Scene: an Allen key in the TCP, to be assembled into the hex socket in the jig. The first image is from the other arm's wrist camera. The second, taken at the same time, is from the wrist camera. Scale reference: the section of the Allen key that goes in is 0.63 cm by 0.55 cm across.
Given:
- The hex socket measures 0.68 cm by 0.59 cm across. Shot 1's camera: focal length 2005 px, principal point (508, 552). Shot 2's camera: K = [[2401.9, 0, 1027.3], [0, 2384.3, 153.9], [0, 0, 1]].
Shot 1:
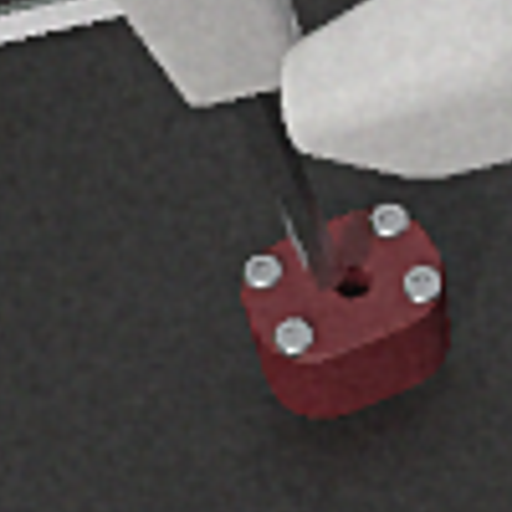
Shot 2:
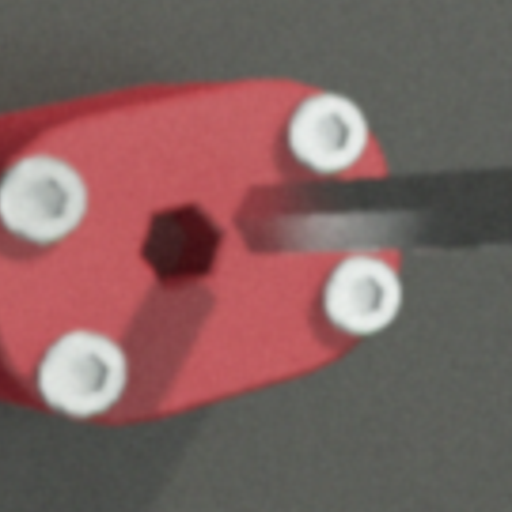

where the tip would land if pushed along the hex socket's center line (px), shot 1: (332, 296)
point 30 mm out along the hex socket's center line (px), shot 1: (334, 184)
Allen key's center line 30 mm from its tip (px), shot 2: (483, 209)
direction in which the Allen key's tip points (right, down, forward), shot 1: [0.11, 0.32, 0.94]

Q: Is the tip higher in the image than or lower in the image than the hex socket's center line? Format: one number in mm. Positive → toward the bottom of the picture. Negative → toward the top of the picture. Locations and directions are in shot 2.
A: -2.7
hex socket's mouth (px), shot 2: (183, 246)
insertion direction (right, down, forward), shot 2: [-0.66, -0.01, 0.75]

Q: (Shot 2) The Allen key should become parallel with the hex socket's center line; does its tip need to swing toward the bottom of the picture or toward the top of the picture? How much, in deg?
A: up, 3°

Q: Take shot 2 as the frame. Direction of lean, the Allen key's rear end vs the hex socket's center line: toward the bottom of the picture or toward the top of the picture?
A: up
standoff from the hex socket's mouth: 6.9 mm

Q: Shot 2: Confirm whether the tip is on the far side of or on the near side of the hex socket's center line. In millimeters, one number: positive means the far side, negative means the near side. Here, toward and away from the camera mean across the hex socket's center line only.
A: 3.6

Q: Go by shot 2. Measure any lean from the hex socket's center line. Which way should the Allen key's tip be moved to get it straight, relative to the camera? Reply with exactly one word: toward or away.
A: away

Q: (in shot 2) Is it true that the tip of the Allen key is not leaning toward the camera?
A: No
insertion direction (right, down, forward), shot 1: [0.02, 0.38, 0.92]
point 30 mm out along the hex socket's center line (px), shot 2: (350, 261)
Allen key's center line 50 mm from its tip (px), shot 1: (261, 121)
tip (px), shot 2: (265, 219)
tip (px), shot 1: (328, 276)
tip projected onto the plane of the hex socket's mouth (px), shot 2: (230, 217)

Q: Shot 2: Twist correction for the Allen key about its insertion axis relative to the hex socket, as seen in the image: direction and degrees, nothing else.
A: counterclockwise 14°

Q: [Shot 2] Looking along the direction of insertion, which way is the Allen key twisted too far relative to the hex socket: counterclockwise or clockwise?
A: clockwise
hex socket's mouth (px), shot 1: (352, 281)

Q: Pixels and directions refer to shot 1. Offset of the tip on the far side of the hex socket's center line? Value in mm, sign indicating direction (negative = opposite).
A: -2.3

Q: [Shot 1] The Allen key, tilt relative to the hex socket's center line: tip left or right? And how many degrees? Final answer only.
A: right, 6°

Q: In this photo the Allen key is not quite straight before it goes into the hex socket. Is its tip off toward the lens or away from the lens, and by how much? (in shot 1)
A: Away from the lens, 3°
